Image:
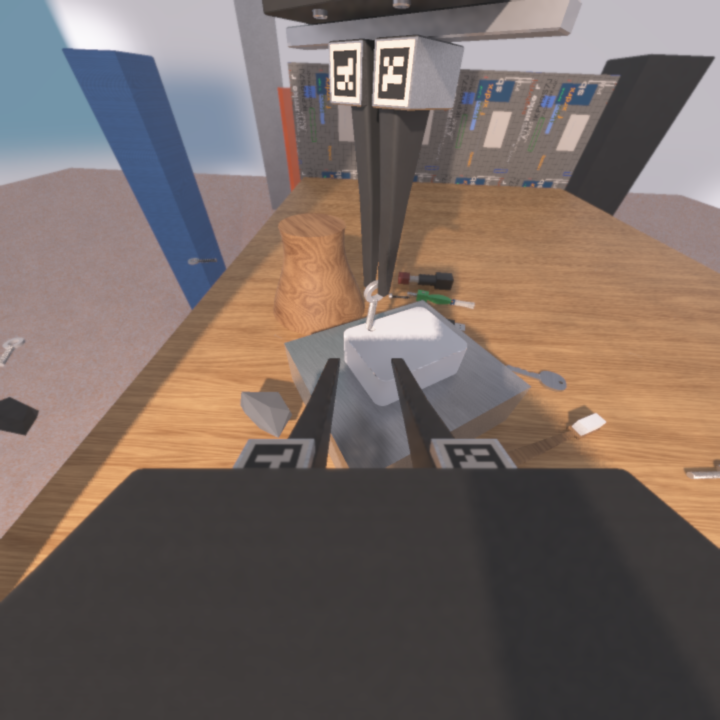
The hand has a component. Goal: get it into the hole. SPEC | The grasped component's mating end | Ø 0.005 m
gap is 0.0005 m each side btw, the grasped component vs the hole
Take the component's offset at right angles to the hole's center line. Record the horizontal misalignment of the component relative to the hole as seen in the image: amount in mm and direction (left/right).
2 mm left

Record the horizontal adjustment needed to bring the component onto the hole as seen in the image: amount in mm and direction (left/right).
2 mm right

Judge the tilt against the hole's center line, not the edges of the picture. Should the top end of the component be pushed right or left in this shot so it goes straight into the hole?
Left.

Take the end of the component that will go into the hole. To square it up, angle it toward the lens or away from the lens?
Toward the lens

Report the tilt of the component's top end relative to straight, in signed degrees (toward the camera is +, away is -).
+7°
